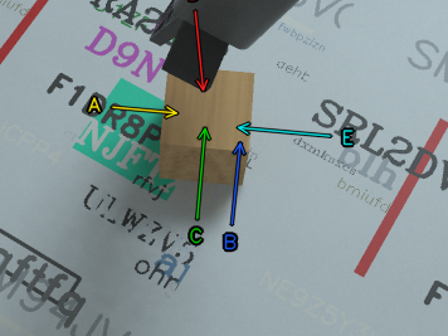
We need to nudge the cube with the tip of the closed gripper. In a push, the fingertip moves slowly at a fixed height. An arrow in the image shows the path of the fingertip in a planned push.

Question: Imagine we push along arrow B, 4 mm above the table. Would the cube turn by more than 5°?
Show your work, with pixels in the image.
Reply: The push goes from (231, 224) to (240, 143).
In the image, it goes mostly up.
The center of mass is at (205, 126). Projected to the push's height, it's at (204, 140).
The push's line passes right of the center of mass.
Pushing up, right of the center of mass, turns it counterclockwise.
Answer: Yes.
